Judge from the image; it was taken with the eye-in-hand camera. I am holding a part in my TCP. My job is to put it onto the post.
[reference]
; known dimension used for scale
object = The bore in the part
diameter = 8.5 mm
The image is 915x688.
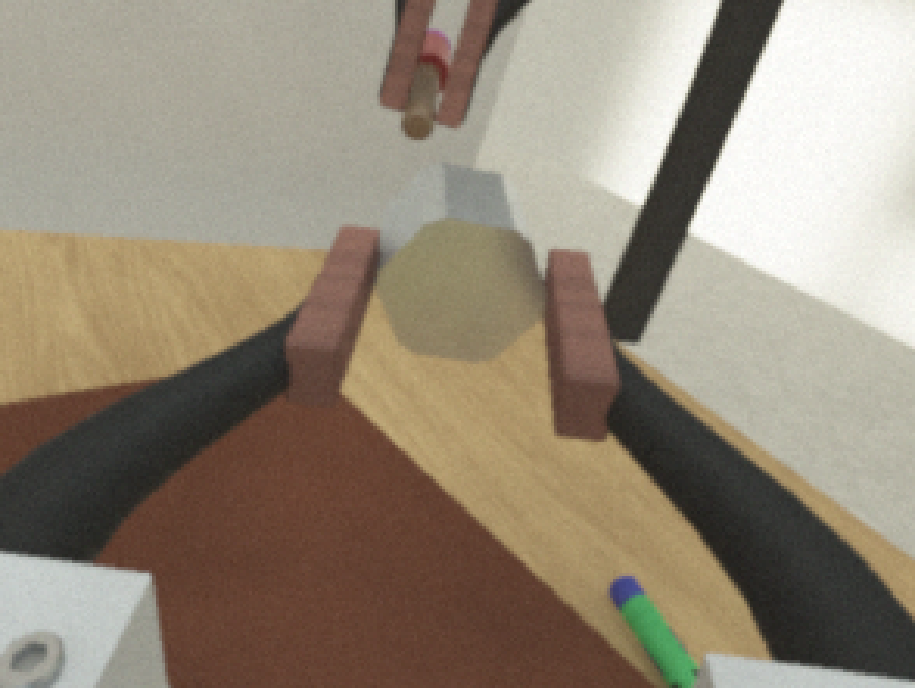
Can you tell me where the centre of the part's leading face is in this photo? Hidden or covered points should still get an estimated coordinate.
(455, 230)
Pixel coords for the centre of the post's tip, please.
(417, 126)
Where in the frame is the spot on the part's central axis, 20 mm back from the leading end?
(461, 288)
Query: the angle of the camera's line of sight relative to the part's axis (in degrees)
27°
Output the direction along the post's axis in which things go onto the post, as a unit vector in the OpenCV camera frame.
[0.05, -0.46, 0.89]
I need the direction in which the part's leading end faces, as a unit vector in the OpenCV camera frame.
[-0.01, -0.48, 0.88]
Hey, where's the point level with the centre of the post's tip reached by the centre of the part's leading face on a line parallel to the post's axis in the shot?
(456, 134)
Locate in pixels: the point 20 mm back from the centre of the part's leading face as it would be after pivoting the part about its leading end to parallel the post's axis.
(454, 285)
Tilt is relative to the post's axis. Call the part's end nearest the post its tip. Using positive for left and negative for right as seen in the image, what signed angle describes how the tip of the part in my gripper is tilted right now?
3°
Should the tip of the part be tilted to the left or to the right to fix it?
The tip should be tilted to the right.
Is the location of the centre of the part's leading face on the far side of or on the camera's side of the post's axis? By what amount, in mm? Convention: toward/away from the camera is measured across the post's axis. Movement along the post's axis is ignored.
Far side, 1.0 mm
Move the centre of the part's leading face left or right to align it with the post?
Left
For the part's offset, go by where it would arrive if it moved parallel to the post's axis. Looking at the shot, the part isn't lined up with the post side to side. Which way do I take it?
Left
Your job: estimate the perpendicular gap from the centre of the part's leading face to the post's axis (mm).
10.0 mm
